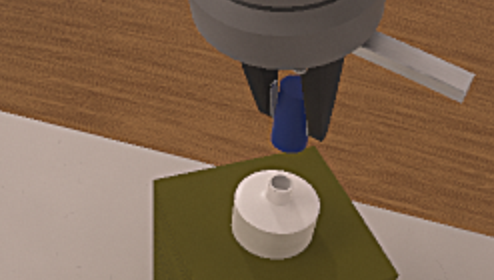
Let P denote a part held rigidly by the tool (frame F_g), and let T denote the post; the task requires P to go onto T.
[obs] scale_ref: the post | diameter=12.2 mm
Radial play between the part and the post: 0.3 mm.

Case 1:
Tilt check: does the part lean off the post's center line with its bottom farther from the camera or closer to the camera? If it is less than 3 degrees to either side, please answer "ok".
ok
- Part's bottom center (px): (288, 140)
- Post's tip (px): (281, 182)
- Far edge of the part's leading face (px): (291, 129)
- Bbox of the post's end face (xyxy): [268, 173, 294, 192]
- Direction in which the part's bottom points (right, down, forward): [-0.06, 0.71, 0.70]
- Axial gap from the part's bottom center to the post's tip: 26.2 mm
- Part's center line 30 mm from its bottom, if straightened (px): (299, 86)
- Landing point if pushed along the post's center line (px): (280, 182)
